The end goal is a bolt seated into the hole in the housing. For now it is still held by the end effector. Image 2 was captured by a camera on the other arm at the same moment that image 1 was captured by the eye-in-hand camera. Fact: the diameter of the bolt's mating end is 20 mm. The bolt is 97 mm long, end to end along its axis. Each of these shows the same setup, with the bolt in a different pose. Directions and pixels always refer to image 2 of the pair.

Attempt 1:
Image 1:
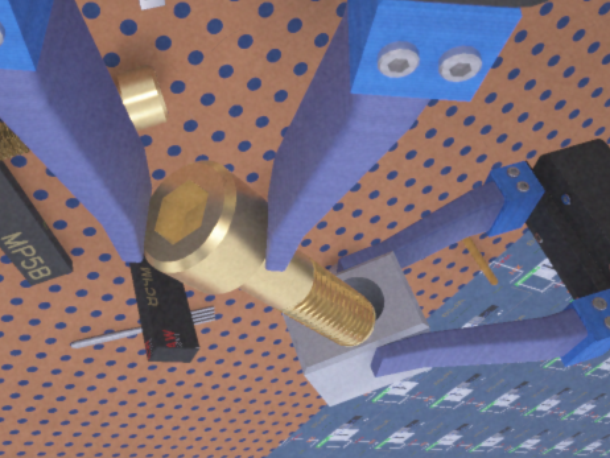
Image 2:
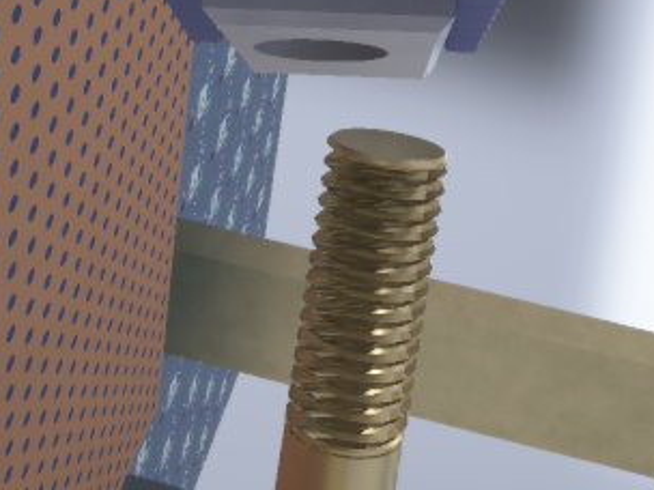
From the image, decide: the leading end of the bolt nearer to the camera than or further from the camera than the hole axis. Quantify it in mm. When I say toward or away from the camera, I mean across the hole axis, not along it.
5 mm further

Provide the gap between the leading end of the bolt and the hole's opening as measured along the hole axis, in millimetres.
14

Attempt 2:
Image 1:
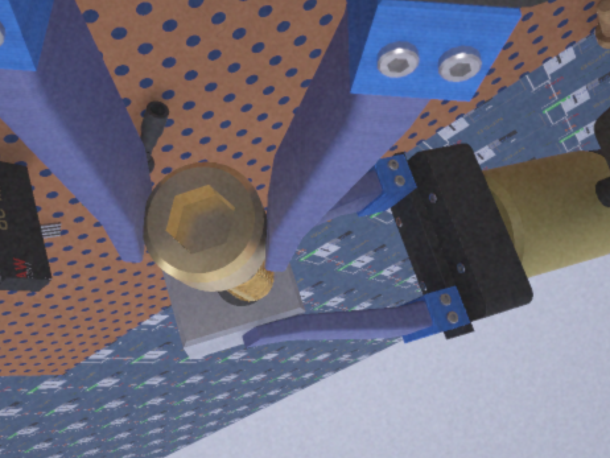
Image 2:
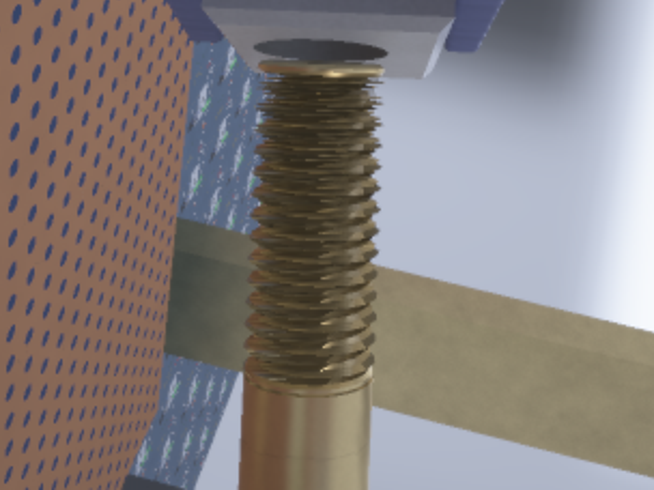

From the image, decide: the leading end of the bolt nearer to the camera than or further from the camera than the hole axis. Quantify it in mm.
4 mm nearer

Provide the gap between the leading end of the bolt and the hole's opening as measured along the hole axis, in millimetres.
2
